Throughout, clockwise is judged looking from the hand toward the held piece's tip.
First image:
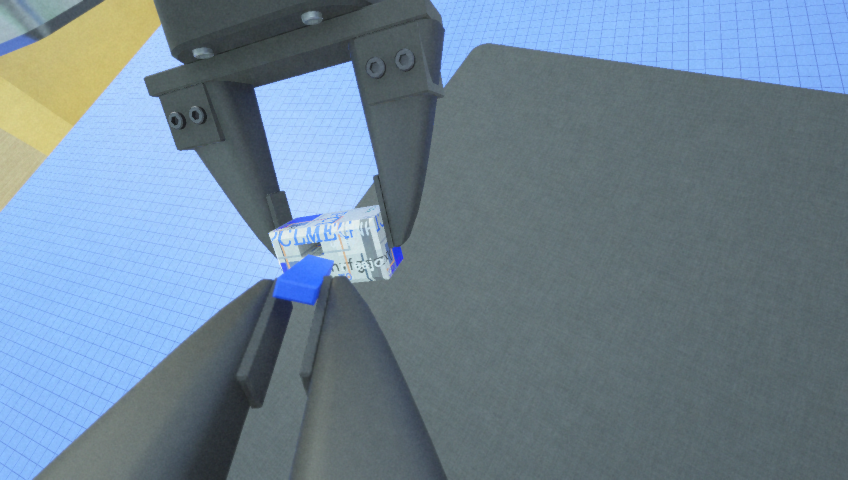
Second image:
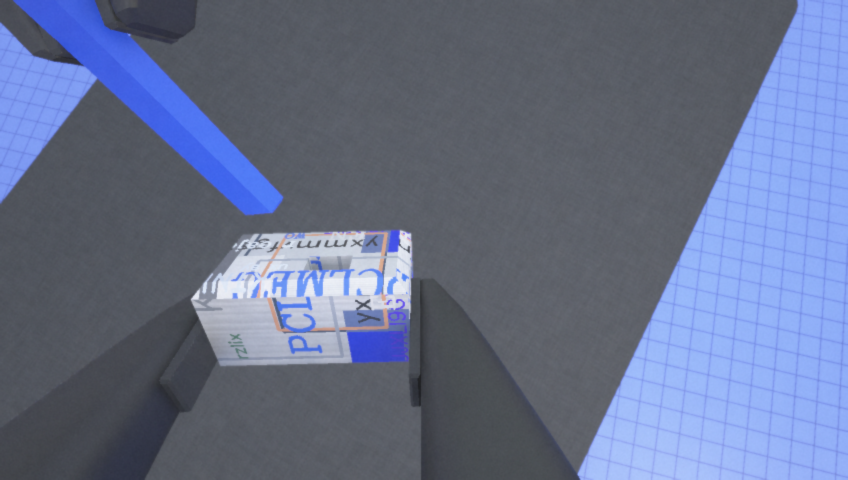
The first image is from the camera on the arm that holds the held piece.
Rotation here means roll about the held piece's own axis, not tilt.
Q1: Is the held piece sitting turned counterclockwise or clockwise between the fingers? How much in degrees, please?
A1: clockwise, 17.3 deg

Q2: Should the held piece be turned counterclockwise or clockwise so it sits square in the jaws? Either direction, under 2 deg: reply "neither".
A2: counterclockwise
